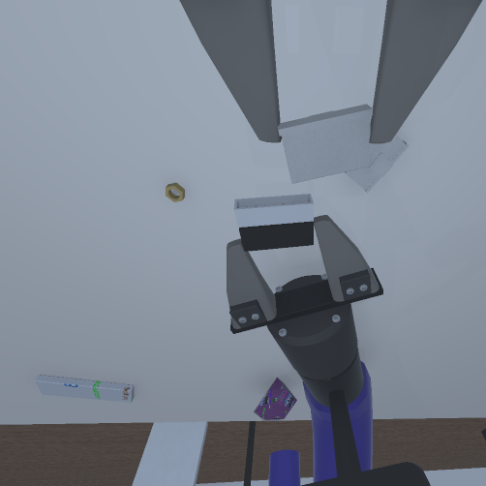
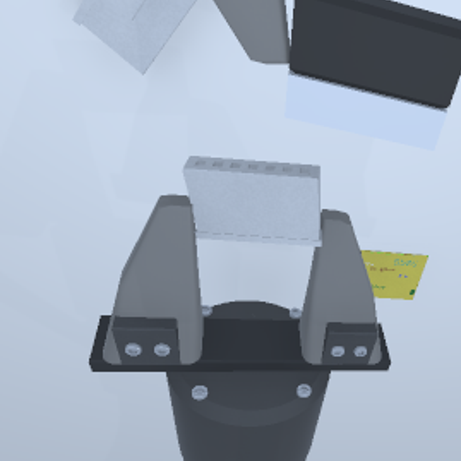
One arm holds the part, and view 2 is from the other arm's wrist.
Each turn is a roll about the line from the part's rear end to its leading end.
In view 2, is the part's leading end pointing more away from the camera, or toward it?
toward
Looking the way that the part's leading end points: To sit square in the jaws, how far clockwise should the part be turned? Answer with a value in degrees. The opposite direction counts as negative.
11
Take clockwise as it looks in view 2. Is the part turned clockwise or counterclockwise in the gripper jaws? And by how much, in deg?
11° clockwise
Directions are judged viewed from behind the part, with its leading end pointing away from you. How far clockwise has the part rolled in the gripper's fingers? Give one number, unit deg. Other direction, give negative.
-11
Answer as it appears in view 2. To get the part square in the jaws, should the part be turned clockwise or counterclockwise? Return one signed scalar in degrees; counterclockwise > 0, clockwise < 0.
11
